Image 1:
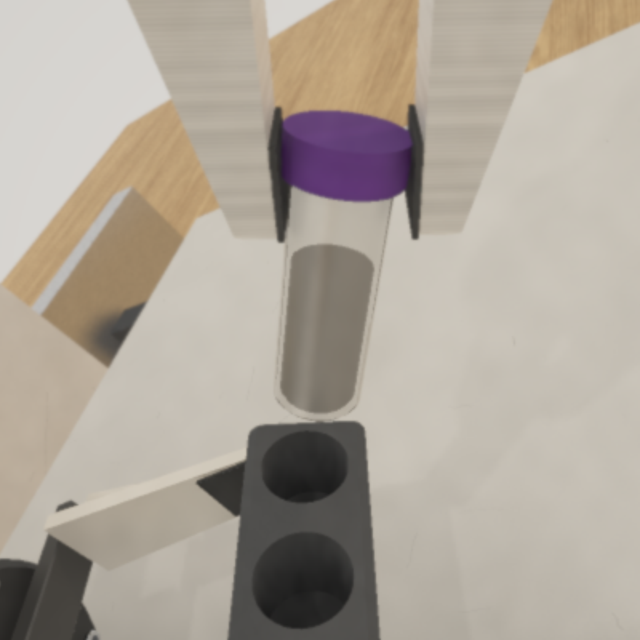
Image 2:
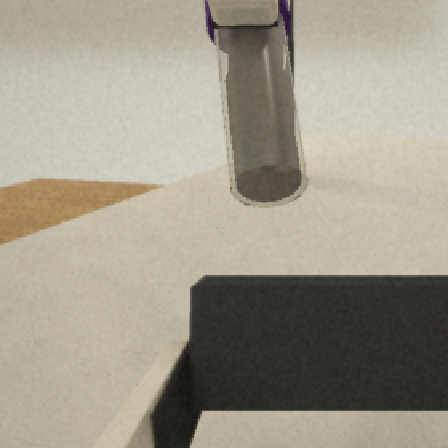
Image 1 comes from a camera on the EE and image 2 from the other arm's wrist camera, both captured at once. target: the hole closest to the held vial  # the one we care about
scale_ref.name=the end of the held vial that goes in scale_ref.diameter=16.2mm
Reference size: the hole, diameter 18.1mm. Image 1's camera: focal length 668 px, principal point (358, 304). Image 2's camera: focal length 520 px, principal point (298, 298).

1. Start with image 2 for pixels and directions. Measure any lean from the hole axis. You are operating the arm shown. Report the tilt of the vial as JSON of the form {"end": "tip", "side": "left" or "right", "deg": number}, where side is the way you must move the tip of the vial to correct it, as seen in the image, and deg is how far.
{"end": "tip", "side": "left", "deg": 7}
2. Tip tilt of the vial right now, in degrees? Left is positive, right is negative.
-7°
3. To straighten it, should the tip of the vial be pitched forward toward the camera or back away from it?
The tip should be pitched back away from the camera.
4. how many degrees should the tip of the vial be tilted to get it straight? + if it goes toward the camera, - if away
-9°
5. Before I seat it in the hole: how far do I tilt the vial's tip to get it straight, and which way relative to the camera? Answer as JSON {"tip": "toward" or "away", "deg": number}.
{"tip": "away", "deg": 9}
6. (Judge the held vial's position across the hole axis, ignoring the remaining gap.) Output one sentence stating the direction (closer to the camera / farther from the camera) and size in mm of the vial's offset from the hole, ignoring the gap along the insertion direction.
The vial is 3.4 mm farther from the camera.
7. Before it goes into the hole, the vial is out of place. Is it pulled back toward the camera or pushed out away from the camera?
Pushed out
